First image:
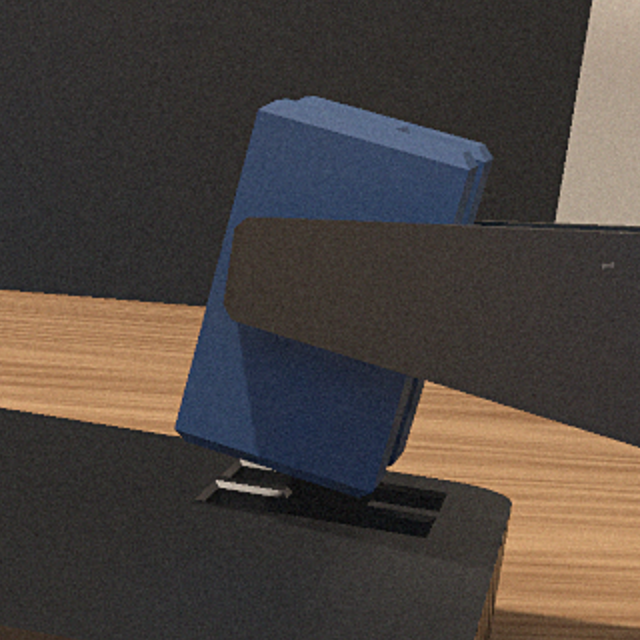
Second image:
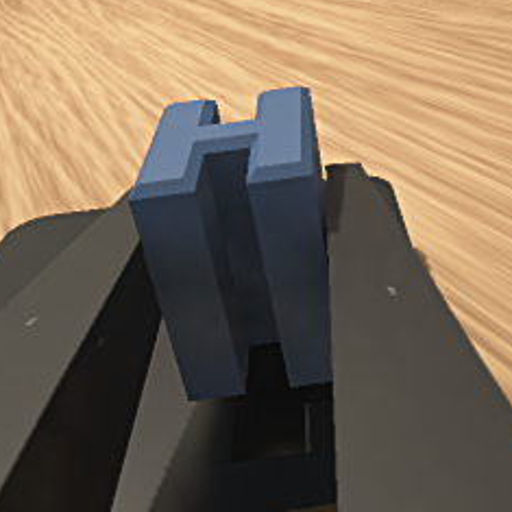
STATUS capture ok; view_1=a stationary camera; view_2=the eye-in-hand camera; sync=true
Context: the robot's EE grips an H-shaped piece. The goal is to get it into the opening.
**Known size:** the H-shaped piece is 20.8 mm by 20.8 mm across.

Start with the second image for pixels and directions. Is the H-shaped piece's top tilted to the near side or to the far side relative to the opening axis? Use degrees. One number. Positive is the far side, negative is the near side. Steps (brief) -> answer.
If it were straight, the H-shaped piece would be seen about 51° from end-on
It's seen about 44° from end-on
Its top leans 51 - 44 = 7° to the near side, so its lower end points to the far side
=> -7

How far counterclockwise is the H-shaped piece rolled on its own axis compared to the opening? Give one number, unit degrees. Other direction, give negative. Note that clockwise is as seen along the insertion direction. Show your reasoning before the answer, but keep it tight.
Across its lower end, its midline runs from (209,341) to (334,323)
Matched to the opening, that would run from (209,342) to (334,321)
So it's rolled about 2° clockwise
=> -2

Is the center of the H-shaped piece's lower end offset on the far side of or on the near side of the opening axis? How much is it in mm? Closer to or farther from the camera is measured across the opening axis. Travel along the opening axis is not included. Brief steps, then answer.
The second image: lower end at (272,331), opening at (316,376)
The first image: lower end at (290,451), opening at (326,495)
Let g be the gap along the axis, d the offset away from the second image's camera, and s the offset to the right in the second image
s ≈ -5.5 mm
In the second image it looks 6.6 mm out along the axis: 0.74 g + 0.67 d + 0.02 s = 6.6
In the first image it looks -4.4 mm across the axis (right is positive): -1.0 d + 0.03 s = -4.4
Solving: g = 5.2 mm, d = 4.2 mm
=> 4.2 mm to the far side

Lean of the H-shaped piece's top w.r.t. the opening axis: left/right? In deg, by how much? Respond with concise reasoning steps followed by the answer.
Lower end at (272,331)
30 mm back along its center line: (234,160)
If it were straight, that would be at (246,143)
The difference has a component of 12.1 px left
At about 7.69 px/mm, that's 12.1 / 7.69 = 1.6 mm
Its top leans asin(1.6 / 30) = 3° that way, so its lower end points right
=> 3° left

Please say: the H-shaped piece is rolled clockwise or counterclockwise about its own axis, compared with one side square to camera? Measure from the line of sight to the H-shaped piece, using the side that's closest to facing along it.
clockwise
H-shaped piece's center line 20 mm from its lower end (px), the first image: (343,266)
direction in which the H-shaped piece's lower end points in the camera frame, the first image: [-0.24, 0.92, 0.31]
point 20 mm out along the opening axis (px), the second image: (301,253)
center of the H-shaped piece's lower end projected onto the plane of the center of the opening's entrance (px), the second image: (276,362)
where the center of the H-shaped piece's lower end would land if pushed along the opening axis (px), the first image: (283,500)

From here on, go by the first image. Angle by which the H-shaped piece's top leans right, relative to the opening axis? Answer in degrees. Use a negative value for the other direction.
8

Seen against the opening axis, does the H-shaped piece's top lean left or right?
right
